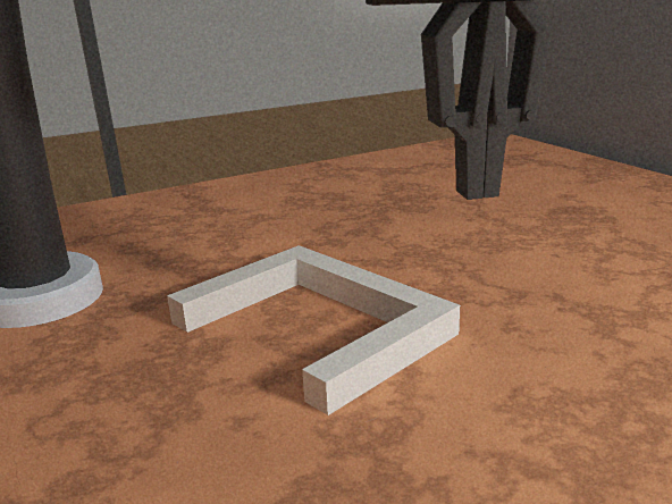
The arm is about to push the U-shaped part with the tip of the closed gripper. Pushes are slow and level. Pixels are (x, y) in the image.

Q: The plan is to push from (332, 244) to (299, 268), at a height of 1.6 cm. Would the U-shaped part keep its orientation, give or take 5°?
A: No.
